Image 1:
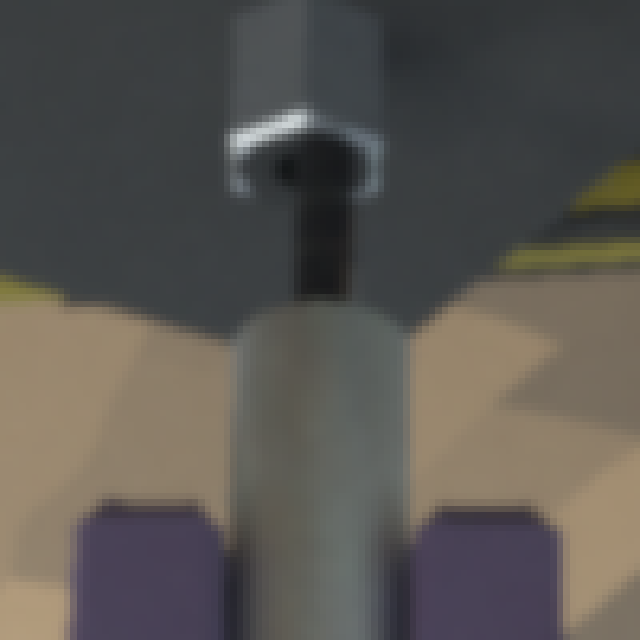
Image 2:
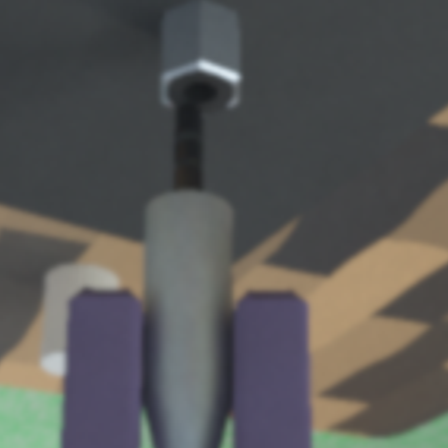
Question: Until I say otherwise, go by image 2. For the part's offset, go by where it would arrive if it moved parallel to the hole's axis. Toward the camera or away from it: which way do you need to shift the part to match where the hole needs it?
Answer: Toward
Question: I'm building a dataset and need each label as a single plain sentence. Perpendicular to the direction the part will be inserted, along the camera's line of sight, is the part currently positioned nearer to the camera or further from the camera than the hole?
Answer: It is positioned further from the camera.
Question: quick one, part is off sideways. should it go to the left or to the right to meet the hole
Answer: to the right
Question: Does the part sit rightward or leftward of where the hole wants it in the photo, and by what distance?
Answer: Leftward, 1 mm
